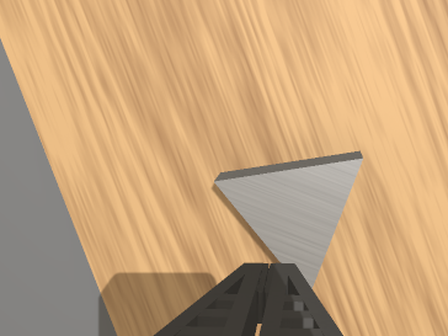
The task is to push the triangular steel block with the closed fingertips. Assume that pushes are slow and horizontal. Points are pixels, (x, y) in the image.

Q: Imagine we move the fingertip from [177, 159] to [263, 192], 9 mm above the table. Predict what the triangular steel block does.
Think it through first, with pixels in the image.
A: In the image, it goes mostly right.
The center of mass is at [296, 206].
The push's line passes through the center of mass.
Pushing right, through the center of mass, slides it with almost no turn.
Answer: It slides along with almost no turn.
